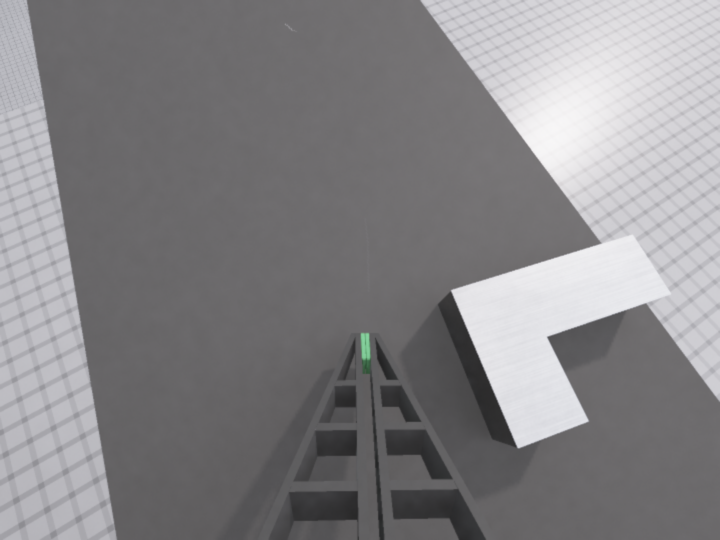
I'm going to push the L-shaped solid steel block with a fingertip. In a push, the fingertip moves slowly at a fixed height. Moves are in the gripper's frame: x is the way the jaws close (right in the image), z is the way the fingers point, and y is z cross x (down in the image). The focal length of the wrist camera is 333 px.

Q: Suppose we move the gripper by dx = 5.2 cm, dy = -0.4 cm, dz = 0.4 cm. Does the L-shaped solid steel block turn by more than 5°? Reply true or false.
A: false

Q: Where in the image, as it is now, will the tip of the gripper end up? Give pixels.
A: (486, 326)

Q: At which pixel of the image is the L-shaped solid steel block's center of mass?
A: (539, 321)

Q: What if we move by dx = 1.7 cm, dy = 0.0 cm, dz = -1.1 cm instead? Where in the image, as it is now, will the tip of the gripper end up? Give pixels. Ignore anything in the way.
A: (409, 360)

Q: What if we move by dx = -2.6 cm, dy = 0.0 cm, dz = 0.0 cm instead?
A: (300, 341)

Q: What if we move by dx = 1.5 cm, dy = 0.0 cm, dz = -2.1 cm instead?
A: (407, 379)

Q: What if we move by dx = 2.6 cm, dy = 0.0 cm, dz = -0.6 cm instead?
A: (430, 351)
